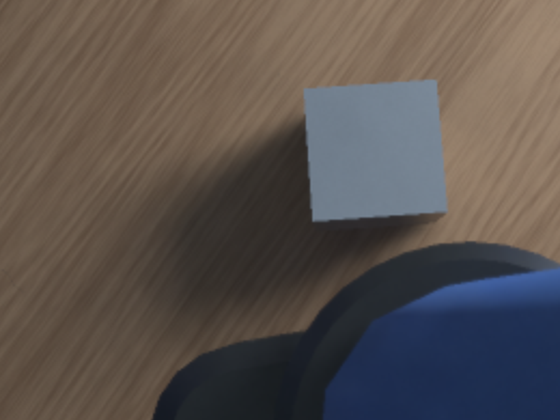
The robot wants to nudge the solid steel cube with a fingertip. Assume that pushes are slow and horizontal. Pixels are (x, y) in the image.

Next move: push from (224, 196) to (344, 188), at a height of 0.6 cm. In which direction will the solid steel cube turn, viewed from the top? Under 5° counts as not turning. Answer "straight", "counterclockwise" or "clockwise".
counterclockwise
